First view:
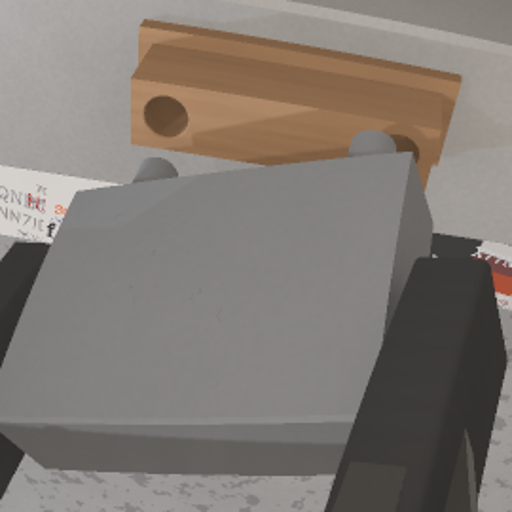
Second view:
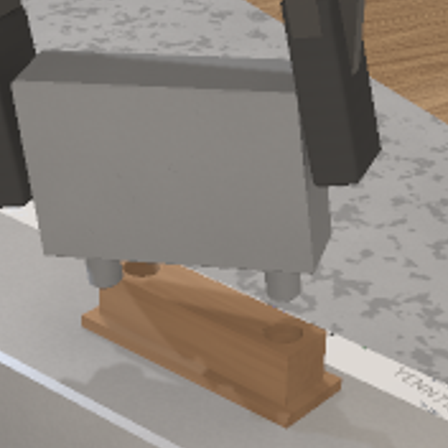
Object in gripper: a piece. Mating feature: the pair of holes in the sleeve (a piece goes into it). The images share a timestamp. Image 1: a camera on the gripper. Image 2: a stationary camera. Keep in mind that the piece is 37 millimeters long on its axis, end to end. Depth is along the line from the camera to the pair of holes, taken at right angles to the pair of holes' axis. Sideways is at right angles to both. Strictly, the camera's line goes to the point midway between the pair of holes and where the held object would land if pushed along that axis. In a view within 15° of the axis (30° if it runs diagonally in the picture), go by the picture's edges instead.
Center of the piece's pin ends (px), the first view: (260, 156)
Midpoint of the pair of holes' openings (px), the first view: (279, 135)
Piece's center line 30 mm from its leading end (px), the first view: (191, 382)
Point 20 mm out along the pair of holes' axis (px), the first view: (247, 252)
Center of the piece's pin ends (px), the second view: (194, 287)
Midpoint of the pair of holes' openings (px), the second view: (210, 298)
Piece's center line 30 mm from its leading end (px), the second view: (169, 114)
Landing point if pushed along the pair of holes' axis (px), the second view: (194, 299)
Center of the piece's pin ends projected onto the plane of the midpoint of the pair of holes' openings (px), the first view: (264, 146)
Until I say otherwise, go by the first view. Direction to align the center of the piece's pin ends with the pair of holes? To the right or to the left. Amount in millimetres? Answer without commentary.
Right, 1.4 mm
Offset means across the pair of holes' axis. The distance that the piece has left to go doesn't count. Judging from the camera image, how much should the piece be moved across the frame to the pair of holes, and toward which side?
1.4 mm toward the right
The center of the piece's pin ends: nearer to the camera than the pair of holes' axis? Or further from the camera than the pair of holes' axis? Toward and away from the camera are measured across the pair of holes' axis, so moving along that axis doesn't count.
Further
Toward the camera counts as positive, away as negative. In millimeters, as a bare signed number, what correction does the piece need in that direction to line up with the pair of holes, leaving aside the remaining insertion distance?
2.1
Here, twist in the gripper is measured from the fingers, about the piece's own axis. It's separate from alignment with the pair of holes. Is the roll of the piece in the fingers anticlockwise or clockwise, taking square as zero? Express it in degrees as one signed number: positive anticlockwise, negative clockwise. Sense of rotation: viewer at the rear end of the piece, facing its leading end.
0
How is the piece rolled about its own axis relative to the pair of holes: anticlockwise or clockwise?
Anticlockwise
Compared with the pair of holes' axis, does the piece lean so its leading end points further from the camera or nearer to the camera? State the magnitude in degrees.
Nearer, 9°
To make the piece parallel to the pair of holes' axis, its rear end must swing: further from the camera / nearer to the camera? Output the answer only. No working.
Nearer
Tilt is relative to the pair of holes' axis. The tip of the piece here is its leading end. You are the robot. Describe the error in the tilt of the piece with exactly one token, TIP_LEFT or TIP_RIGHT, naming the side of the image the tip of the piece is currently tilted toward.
TIP_RIGHT
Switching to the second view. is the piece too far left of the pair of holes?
yes
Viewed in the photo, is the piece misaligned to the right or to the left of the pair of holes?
Left
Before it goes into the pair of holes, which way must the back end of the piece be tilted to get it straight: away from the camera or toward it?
The back end must be tilted 4° away from the camera.
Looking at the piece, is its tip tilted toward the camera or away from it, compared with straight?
away
